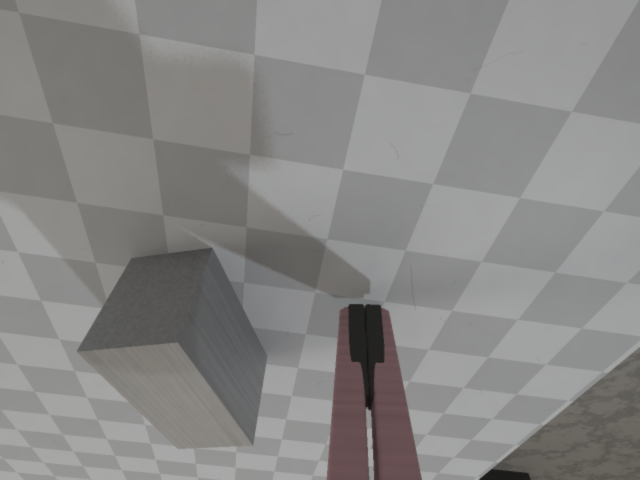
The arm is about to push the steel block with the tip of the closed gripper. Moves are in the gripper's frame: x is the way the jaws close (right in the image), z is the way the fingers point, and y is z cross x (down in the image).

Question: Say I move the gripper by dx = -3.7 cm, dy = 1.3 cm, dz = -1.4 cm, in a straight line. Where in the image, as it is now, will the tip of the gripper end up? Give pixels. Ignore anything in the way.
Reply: [247, 369]

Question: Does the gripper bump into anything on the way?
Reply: Yes

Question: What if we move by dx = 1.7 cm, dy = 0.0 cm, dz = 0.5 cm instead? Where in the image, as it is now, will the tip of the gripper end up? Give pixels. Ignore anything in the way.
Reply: [414, 299]
